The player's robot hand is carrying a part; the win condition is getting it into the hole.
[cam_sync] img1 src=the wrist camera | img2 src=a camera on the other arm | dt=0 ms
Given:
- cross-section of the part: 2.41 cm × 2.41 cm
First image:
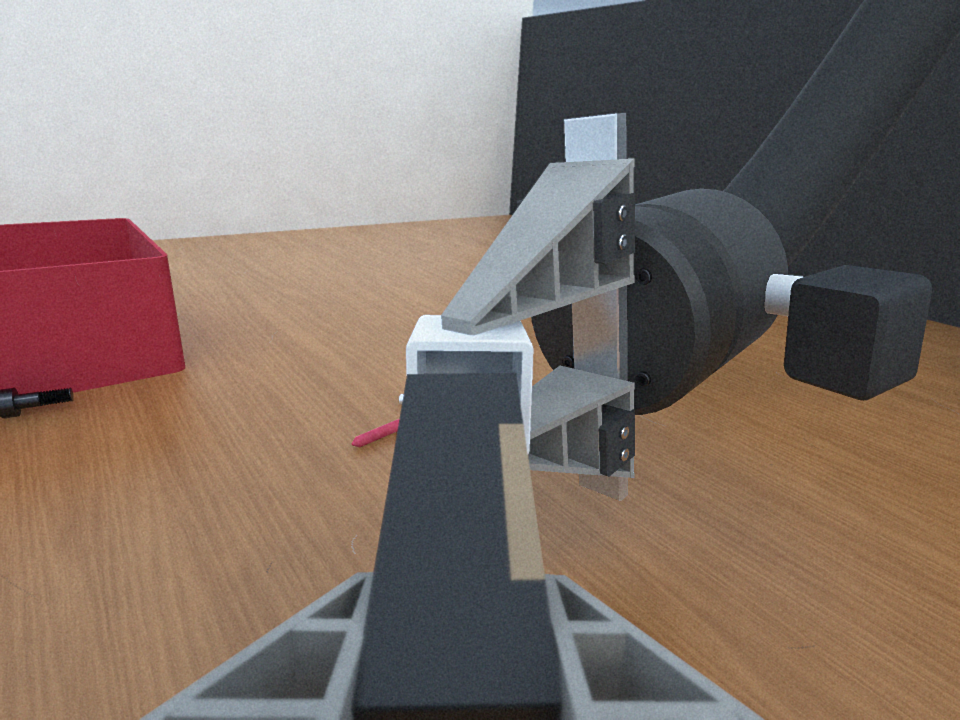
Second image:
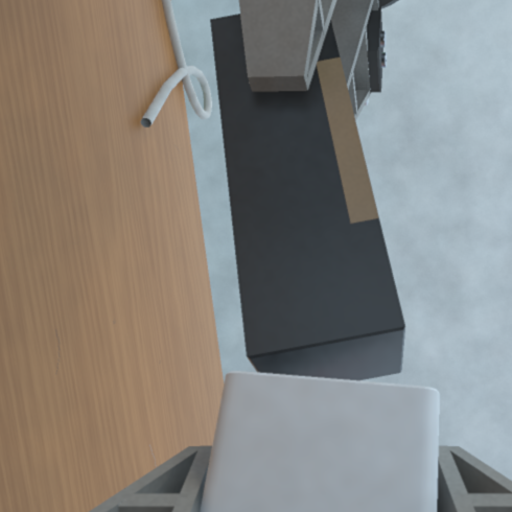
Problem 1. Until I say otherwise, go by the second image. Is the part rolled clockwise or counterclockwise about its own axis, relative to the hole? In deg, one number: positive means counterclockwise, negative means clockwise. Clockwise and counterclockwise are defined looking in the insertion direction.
1
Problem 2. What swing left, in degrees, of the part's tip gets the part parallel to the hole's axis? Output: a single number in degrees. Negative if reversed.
16
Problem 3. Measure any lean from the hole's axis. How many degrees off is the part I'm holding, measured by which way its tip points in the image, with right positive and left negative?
16°
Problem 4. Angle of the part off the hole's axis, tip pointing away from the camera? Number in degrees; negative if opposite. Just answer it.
-2
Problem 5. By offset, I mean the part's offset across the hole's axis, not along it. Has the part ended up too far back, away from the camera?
Yes
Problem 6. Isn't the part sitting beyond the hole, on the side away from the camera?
Yes
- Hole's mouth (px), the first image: (469, 401)
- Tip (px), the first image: (462, 416)
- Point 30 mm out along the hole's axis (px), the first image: (469, 450)
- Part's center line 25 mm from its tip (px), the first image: (461, 492)
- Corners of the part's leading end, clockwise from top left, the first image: (407, 373), (516, 371), (513, 456), (413, 458)
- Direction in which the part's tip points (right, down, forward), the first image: [-0.02, -0.50, 0.86]
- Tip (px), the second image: (332, 366)
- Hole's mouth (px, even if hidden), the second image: (338, 403)
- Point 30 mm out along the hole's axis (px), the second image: (355, 236)
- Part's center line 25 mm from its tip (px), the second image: (309, 236)
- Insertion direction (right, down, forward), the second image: [-0.11, 0.88, -0.46]
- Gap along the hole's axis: 6.2 mm
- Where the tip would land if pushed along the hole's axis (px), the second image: (328, 404)
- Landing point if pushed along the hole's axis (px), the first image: (462, 408)
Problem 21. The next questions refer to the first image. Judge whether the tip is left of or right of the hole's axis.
Left
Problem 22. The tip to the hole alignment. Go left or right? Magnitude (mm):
1.5 mm right
